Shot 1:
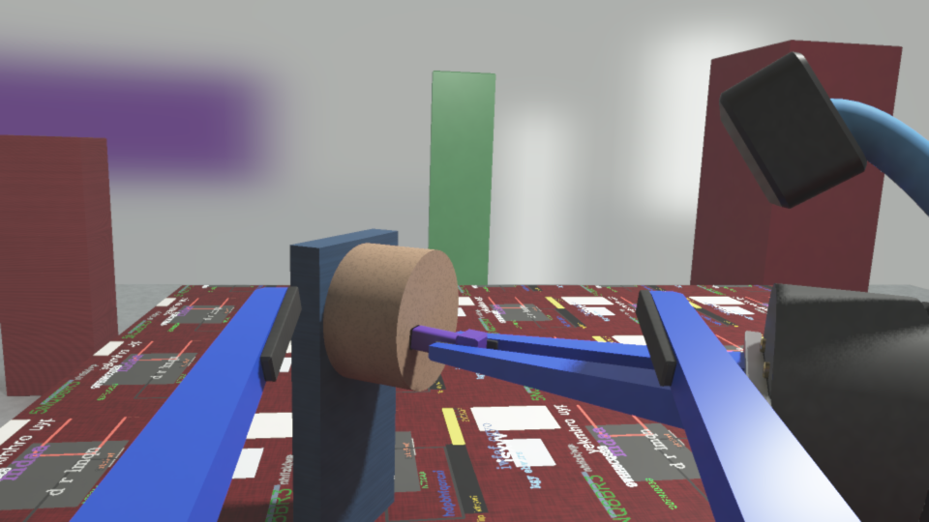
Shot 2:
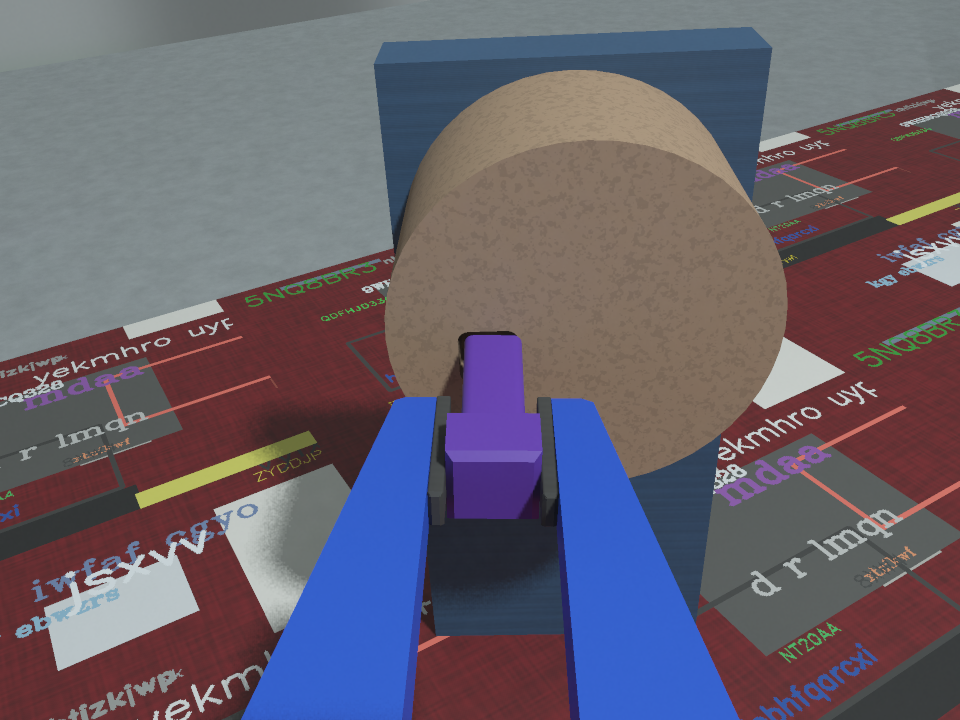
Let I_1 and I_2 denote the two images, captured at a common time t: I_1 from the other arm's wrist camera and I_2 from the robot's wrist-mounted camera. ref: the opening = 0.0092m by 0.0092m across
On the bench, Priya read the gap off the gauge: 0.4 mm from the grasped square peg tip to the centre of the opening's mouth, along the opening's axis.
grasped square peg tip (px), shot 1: [416, 337]
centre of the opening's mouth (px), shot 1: [414, 337]
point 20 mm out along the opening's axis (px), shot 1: [460, 344]
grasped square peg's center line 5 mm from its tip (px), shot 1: [427, 339]
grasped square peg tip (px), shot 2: [492, 358]
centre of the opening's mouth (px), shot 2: [488, 357]
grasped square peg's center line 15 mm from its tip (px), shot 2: [493, 422]
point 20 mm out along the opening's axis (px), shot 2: [487, 438]
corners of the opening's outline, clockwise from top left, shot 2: [457, 332], [518, 330], [519, 380], [460, 382]
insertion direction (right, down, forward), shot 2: [0.02, -0.55, 0.83]
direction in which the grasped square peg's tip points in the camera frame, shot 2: [0.01, -0.60, 0.80]
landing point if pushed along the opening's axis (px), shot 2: [493, 356]
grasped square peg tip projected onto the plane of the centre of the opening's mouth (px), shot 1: [415, 337]
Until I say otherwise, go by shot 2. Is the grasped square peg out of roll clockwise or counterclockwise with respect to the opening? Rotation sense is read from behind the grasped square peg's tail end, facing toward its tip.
clockwise
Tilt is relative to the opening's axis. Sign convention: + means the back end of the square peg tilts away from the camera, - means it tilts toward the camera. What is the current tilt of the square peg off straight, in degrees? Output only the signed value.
+3
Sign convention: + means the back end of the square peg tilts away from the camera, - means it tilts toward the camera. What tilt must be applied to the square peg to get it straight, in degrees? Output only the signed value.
-3
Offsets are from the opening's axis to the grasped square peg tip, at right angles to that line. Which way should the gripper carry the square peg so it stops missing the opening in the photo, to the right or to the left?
It should carry it to the left.
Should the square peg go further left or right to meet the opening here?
left
